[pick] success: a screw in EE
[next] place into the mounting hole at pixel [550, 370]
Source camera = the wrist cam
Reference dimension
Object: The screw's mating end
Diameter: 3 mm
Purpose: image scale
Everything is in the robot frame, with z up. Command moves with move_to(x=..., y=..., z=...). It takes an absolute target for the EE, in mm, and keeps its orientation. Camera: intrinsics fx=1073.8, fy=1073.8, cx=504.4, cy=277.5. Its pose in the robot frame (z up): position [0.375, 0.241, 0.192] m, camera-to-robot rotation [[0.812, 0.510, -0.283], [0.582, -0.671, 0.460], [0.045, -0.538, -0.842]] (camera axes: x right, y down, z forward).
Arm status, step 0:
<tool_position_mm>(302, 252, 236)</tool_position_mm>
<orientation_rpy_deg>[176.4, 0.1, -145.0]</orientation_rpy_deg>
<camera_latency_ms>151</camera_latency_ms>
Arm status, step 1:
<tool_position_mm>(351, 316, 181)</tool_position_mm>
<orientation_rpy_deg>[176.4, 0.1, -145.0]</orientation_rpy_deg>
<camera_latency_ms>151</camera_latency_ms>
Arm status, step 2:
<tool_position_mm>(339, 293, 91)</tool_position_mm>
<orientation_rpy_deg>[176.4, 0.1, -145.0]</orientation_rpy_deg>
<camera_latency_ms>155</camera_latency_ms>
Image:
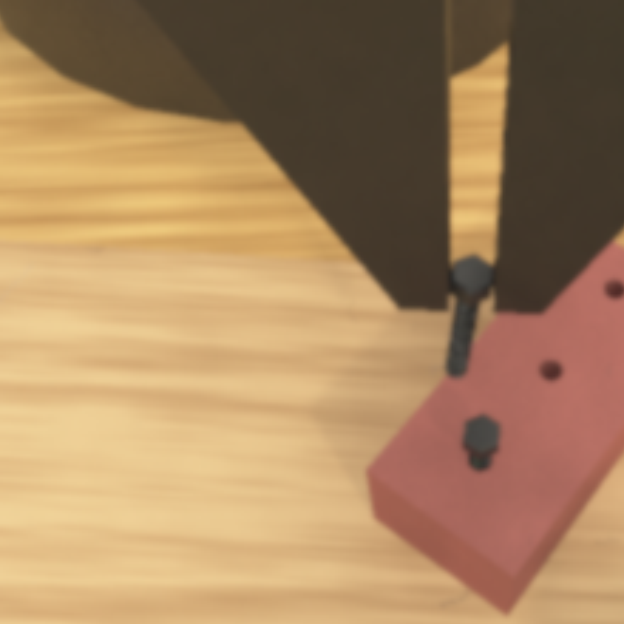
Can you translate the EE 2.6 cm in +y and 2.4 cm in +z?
move_to(x=339, y=319, z=115)

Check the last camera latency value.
155 ms
